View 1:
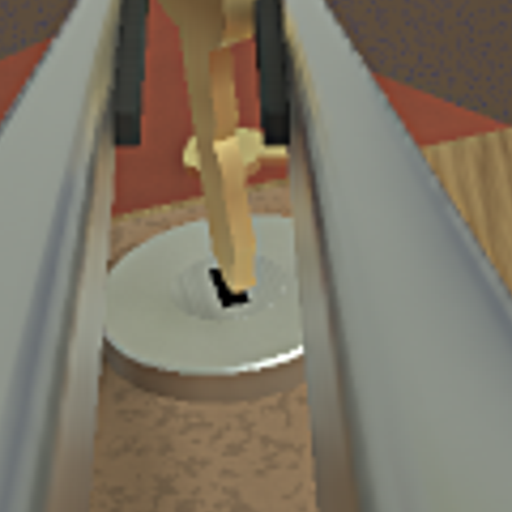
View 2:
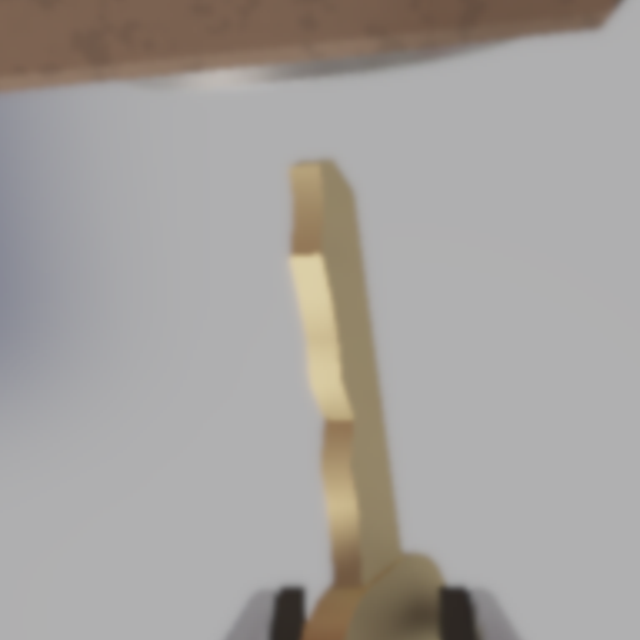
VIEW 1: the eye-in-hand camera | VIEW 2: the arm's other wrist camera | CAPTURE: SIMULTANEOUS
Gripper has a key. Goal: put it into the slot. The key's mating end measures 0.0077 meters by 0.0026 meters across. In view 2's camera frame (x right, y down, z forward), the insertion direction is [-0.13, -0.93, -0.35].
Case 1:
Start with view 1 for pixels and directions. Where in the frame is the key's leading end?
(240, 284)
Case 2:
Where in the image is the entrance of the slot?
(228, 286)
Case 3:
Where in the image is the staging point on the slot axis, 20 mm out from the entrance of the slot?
(207, 139)
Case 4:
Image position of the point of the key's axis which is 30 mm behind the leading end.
(206, 44)
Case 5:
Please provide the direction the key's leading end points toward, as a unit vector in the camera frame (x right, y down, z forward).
[0.13, 0.91, 0.40]
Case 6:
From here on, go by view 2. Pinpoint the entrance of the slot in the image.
(328, 54)
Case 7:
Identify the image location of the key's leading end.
(310, 162)
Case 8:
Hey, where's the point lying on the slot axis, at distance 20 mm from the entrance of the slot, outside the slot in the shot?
(362, 312)
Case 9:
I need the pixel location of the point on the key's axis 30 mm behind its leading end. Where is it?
(364, 550)
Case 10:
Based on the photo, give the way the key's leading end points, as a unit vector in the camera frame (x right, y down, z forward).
[-0.13, -0.93, -0.35]
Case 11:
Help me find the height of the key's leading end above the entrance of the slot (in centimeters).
0.64 cm
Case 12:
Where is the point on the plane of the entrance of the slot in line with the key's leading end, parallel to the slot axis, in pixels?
(298, 73)
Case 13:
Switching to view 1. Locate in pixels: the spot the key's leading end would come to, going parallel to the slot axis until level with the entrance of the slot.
(247, 331)
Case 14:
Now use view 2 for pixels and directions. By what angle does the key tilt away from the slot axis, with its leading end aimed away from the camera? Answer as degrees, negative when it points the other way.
0
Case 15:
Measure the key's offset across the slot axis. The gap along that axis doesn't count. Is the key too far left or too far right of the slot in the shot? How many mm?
Left, 2.3 mm
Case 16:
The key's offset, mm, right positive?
-2.3 mm
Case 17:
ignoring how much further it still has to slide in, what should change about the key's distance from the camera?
make it farther
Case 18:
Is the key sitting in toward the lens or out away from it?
in
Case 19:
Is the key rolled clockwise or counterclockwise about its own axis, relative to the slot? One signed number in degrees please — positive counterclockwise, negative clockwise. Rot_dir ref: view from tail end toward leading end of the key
14
